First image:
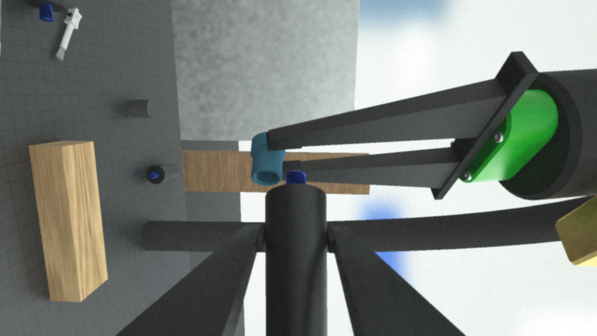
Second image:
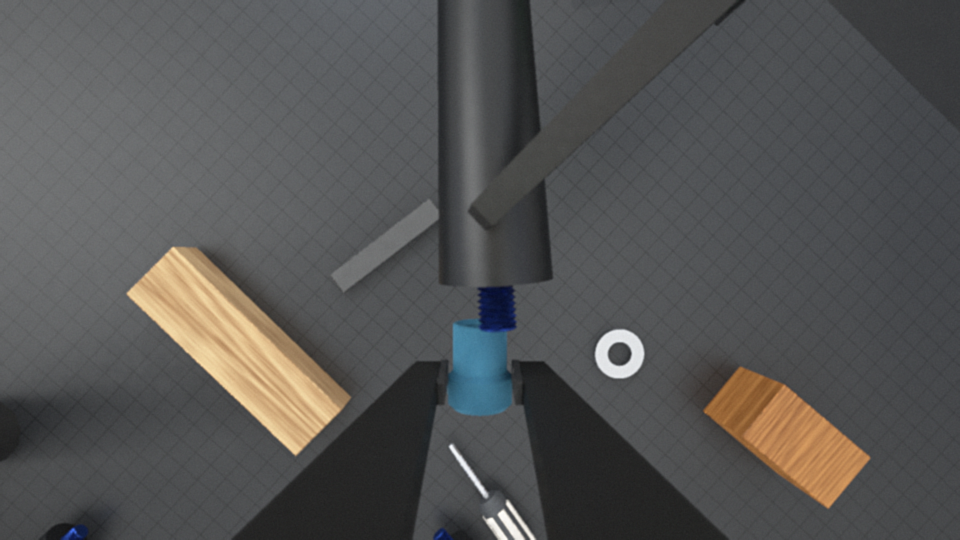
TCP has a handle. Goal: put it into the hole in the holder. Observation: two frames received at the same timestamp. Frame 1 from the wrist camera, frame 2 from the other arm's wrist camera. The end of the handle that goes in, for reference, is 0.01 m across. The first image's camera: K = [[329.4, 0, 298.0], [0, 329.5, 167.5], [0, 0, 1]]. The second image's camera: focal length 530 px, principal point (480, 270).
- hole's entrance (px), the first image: (266, 178)
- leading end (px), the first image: (295, 175)
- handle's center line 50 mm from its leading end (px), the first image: (296, 281)
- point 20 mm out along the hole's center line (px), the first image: (264, 214)
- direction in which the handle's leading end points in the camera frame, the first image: [-0.01, -0.85, 0.52]
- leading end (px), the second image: (497, 328)
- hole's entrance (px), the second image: (480, 322)
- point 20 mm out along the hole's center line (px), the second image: (480, 251)
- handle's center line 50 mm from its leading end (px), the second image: (489, 128)
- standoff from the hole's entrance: 1.0 mm
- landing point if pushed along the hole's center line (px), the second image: (497, 332)
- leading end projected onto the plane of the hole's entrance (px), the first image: (295, 173)

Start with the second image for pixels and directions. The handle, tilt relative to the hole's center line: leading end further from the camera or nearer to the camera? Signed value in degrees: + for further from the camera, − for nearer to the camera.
1

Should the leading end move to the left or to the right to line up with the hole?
left

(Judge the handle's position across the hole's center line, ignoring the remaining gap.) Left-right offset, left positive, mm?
-4.8 mm

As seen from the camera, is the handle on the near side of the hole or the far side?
near

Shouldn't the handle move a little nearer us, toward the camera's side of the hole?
No

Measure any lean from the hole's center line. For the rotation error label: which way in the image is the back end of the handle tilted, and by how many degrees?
Left, 3°

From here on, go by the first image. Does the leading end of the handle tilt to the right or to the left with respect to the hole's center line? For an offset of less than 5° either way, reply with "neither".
neither

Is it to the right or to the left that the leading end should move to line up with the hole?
left
